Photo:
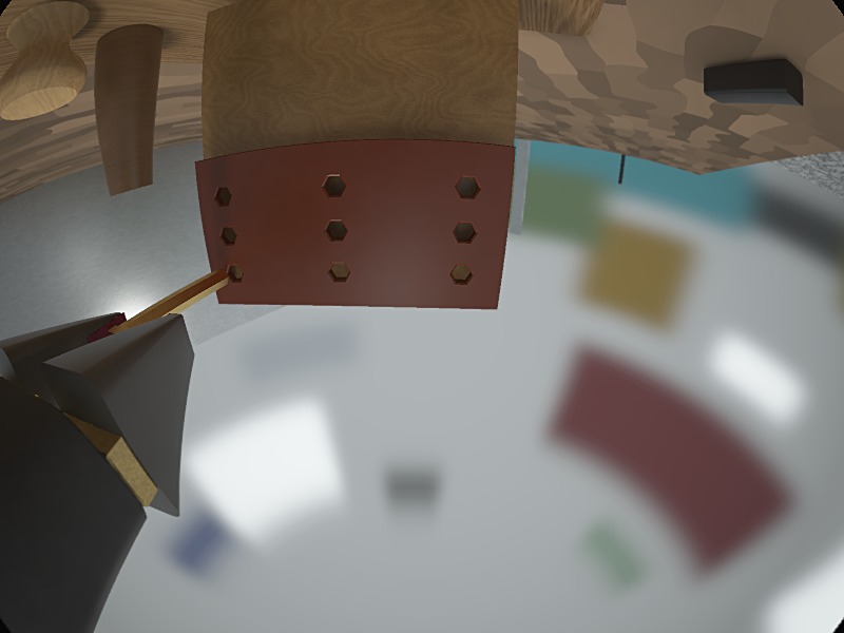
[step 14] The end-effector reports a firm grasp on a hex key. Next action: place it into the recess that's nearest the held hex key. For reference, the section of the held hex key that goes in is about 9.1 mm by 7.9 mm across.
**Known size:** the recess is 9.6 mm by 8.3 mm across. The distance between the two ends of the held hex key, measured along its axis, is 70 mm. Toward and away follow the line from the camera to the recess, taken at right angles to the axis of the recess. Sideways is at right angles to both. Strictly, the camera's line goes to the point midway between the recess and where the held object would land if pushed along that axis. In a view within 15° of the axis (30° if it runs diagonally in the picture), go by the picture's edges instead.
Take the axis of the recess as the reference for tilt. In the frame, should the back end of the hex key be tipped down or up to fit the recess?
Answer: down
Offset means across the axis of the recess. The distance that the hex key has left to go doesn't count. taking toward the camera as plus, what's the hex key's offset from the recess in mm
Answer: -5 mm
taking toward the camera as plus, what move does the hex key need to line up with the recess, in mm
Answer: +5 mm
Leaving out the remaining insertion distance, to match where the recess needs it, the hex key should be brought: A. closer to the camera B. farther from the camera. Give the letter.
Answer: A
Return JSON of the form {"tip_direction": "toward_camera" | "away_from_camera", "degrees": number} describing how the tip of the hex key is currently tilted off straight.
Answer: {"tip_direction": "toward_camera", "degrees": 8}
